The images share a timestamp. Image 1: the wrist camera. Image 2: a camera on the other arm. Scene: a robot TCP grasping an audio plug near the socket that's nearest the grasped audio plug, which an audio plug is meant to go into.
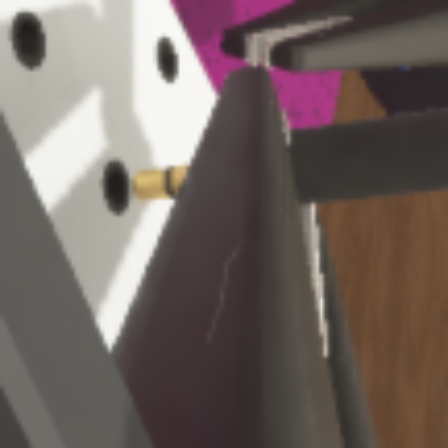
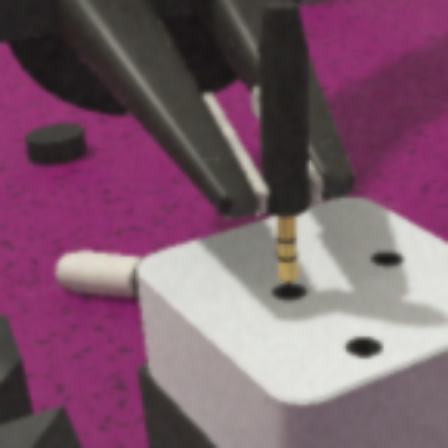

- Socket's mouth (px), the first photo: (116,186)
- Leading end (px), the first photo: (137,186)
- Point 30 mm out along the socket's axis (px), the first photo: (365,156)
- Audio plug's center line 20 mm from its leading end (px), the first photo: (301,166)
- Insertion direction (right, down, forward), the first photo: [-0.92, 0.18, 0.36]
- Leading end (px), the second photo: (287,278)
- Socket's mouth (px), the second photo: (289,292)
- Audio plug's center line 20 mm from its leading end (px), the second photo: (285,175)
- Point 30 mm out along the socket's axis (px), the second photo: (285,134)
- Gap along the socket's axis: 2.7 mm
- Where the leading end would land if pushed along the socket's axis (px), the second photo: (288,291)
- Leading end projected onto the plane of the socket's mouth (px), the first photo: (116,188)
